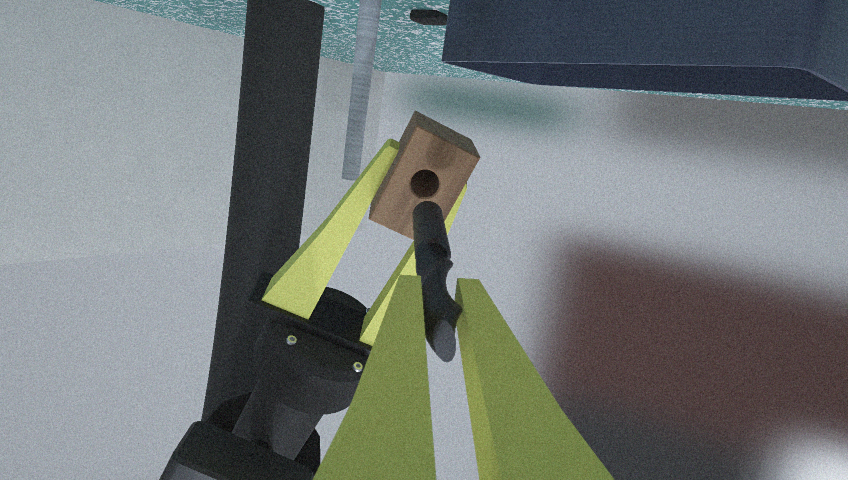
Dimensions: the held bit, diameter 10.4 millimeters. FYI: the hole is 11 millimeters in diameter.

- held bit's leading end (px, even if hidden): (427, 214)
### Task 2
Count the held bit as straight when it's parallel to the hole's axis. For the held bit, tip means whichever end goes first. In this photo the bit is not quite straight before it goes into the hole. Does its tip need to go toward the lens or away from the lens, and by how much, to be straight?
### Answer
Toward the lens, 1.5°
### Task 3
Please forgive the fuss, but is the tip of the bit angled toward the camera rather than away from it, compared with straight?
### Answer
No
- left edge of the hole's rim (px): (410, 185)
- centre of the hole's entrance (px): (425, 183)
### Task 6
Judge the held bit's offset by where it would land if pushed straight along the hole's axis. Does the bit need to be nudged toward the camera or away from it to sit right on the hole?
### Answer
Toward it
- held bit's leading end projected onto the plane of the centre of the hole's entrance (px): (424, 194)
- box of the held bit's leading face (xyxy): [415, 202, 439, 225]
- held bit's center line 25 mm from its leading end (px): (430, 240)
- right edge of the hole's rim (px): (439, 182)
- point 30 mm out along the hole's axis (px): (428, 210)
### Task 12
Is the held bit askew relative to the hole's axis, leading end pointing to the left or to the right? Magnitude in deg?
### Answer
left, 0.3°
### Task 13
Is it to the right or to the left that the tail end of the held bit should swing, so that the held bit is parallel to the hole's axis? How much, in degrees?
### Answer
left, 0.3°
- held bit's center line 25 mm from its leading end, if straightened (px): (430, 242)
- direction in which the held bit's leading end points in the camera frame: [-0.04, -0.36, 0.93]
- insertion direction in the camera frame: [-0.04, -0.38, 0.92]
